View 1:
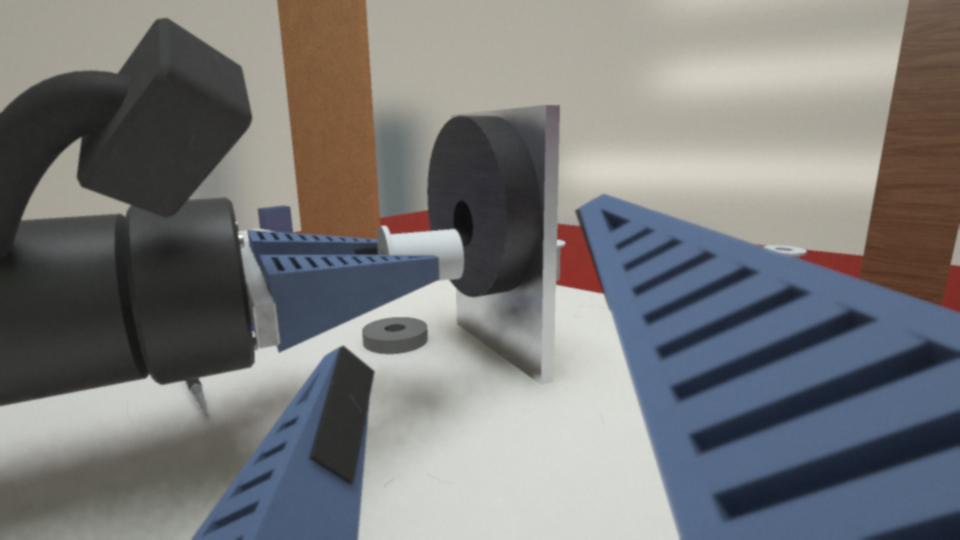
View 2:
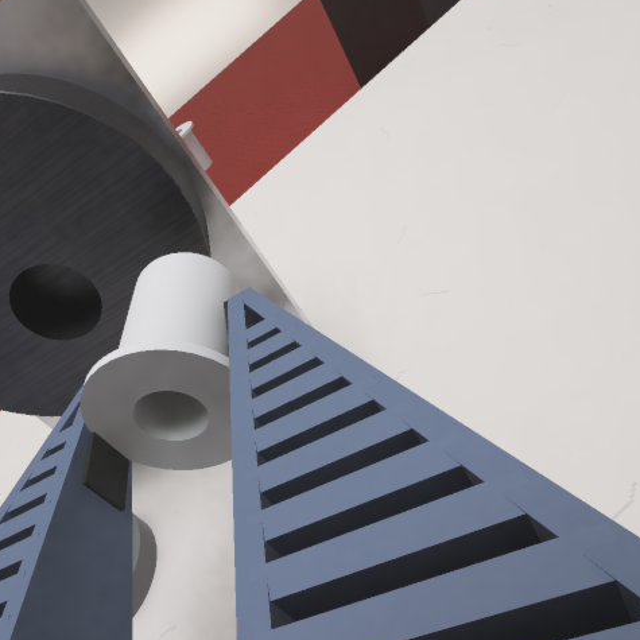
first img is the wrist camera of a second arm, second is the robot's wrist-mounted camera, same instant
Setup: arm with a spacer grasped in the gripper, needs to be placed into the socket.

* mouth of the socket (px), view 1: x=462, y=223
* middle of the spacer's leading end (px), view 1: x=455, y=254
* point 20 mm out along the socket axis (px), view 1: x=427, y=226
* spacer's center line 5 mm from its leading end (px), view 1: x=445, y=255
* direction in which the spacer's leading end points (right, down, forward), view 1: [0.93, -0.11, 0.34]
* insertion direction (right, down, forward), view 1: [0.89, -0.13, 0.45]
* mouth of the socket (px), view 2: x=56, y=304
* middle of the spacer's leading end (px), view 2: x=187, y=297
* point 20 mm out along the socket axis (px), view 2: x=39, y=352
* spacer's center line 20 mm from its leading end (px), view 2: x=178, y=363
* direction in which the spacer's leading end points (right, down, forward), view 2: [0.07, -0.64, 0.76]
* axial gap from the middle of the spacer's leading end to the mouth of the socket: 21.7 mm
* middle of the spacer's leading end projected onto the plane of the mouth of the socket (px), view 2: x=186, y=249
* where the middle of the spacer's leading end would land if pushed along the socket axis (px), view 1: x=497, y=248
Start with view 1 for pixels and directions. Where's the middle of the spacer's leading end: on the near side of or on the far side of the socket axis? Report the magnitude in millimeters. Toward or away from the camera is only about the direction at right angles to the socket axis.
34.8 mm to the near side
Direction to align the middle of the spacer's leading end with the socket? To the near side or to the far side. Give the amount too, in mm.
34.8 mm to the far side
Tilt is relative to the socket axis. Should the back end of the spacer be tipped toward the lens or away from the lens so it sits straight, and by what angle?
Toward the lens, 6.7°
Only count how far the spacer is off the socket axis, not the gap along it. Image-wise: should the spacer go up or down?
Up
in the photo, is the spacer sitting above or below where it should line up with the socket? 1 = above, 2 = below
2
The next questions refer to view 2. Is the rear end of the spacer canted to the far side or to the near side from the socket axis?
far side
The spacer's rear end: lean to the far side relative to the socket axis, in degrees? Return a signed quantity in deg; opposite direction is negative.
+5.3
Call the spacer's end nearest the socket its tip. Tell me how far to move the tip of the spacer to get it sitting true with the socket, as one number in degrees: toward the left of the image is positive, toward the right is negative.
4.4°
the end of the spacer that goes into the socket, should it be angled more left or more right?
left
